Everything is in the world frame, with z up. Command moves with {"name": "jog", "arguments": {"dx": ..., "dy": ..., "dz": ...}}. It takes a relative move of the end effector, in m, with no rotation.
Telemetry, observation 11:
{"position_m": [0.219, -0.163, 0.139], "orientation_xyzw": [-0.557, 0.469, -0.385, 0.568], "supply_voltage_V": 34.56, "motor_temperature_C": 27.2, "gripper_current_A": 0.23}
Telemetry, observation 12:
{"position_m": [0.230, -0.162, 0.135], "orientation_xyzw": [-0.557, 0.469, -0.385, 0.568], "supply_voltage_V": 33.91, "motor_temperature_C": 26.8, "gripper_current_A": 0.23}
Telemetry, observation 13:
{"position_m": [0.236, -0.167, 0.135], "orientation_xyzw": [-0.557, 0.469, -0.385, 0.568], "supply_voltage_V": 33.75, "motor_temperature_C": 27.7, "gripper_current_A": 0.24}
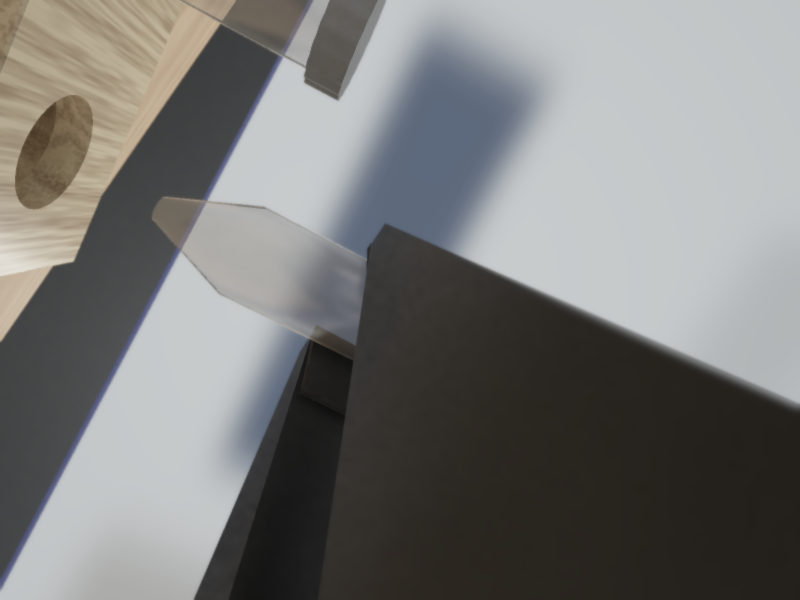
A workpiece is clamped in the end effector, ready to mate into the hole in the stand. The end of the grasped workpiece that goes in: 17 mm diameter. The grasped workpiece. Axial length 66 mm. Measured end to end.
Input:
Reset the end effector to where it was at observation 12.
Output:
{"name": "jog", "arguments": {"dx": -0.006, "dy": 0.005, "dz": 0.000}}
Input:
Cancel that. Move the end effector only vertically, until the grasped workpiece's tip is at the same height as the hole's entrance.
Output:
{"name": "jog", "arguments": {"dx": 0.000, "dy": 0.000, "dz": -0.018}}
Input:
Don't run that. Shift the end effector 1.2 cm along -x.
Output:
{"name": "jog", "arguments": {"dx": -0.012, "dy": 0.000, "dz": 0.000}}
